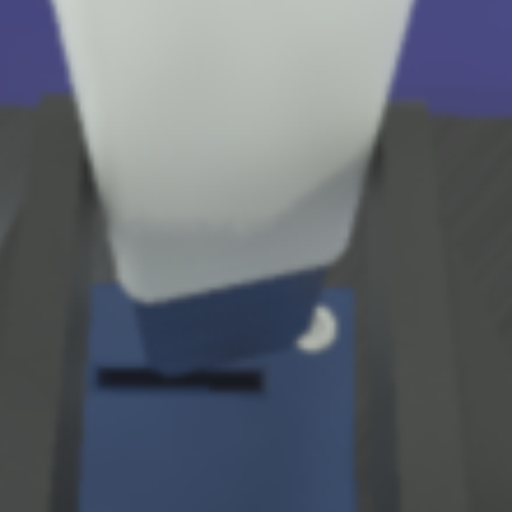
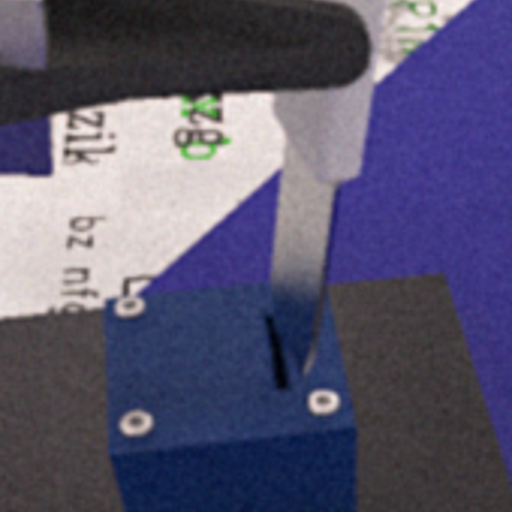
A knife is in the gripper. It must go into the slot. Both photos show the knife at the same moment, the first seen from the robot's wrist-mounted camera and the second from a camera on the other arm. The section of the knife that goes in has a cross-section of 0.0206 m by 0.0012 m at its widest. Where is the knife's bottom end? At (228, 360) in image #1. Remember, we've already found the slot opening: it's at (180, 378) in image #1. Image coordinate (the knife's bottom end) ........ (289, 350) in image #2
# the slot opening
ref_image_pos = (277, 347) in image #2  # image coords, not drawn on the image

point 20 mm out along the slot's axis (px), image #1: (173, 362)

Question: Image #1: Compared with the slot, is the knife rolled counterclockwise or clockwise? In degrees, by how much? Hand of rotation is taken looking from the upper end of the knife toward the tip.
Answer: 14° counterclockwise

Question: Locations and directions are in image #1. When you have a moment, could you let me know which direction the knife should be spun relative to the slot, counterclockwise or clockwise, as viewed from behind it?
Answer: Clockwise

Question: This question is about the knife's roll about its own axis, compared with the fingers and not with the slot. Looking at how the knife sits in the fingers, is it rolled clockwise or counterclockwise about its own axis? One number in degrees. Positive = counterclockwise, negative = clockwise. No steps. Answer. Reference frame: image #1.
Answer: 14
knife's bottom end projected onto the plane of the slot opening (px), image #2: (290, 369)
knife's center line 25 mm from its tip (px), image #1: (229, 303)

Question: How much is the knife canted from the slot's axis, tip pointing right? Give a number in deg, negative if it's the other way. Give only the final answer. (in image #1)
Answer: 0
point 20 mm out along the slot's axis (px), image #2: (270, 266)

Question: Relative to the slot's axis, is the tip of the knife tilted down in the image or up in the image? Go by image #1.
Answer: down

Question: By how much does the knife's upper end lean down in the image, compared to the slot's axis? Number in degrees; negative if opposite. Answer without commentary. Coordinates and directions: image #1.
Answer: -8
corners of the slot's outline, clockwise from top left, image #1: (97, 366), (263, 370), (263, 390), (96, 387)
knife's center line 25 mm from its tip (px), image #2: (302, 242)
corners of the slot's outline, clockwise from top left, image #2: (264, 311), (277, 310), (290, 386), (276, 387)

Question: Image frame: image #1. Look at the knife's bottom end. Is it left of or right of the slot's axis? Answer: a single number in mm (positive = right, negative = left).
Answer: 6.4
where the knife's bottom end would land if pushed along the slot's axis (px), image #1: (228, 364)

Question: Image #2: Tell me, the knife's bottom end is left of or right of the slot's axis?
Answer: right

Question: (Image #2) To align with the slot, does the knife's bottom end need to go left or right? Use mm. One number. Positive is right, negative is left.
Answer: -2.3
